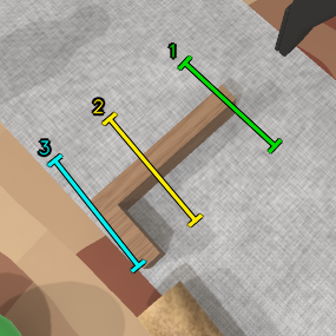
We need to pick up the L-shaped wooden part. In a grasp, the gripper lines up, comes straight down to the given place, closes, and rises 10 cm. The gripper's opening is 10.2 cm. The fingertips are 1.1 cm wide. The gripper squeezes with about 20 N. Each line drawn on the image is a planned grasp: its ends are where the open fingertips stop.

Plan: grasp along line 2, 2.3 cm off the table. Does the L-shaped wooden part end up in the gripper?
Yes
